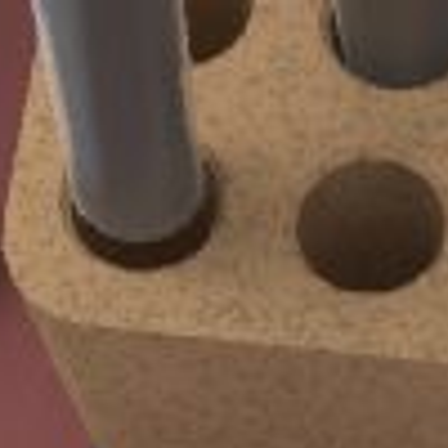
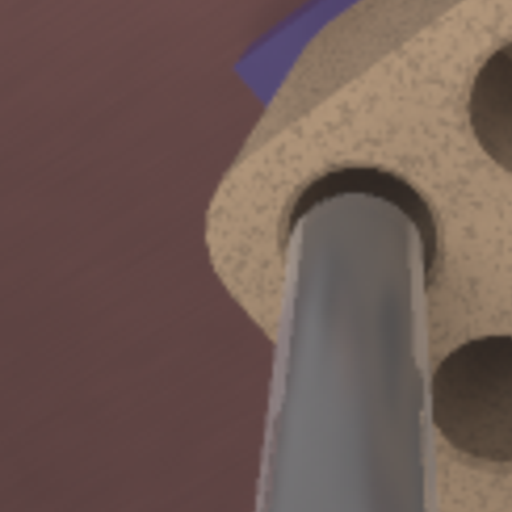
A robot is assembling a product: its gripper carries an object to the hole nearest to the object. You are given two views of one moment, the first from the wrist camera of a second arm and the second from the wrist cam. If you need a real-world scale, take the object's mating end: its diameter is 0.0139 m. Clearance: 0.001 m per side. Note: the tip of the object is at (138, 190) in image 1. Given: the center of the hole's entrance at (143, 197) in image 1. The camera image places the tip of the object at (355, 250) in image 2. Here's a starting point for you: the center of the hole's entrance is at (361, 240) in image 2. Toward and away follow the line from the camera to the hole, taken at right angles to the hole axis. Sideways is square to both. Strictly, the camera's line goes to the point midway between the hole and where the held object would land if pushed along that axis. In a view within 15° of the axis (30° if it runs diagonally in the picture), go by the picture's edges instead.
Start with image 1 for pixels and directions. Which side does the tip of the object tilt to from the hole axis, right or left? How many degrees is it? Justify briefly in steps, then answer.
Tip at (138, 190)
20 mm back along its center line: (118, 62)
If it were straight, that would be at (95, 74)
The difference has a component of 25.2 px right
At about 10.25 px/mm, that's 25.2 / 10.25 = 2.5 mm
Its tail end leans asin(2.5 / 20) = 7° that way, so its tip points left
So: left, 7°
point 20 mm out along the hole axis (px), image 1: (100, 83)
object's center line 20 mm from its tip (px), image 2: (352, 340)
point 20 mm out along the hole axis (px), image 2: (332, 322)
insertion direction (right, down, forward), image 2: [0.00, -0.36, 0.93]
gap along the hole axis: 2.1 mm
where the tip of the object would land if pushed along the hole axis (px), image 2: (358, 242)
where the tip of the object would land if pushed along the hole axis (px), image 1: (142, 201)
